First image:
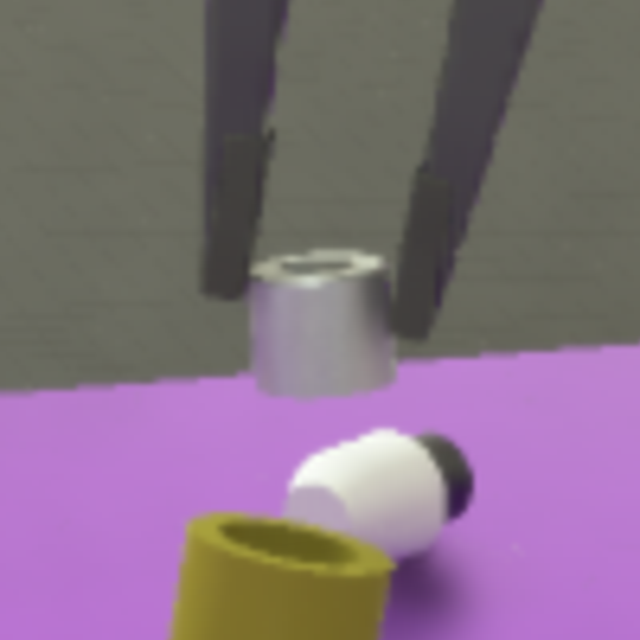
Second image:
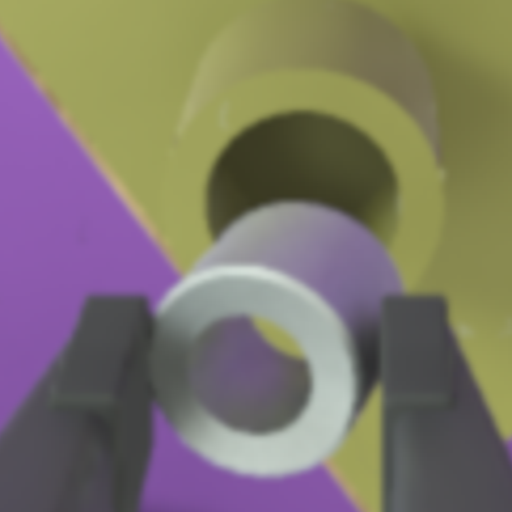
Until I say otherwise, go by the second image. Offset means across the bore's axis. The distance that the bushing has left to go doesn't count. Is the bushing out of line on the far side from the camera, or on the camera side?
On the far side from the camera, 1 mm.
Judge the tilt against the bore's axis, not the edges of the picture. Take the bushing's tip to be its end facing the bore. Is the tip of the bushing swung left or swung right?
It's swung right.
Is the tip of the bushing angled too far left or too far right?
Too far right
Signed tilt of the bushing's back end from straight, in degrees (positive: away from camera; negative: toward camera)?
+3°
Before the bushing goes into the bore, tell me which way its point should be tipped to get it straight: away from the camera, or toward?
Away
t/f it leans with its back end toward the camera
false
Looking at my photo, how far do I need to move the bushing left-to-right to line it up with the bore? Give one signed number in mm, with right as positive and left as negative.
-1 mm
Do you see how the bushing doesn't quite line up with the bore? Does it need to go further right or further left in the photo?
It needs to go further left.
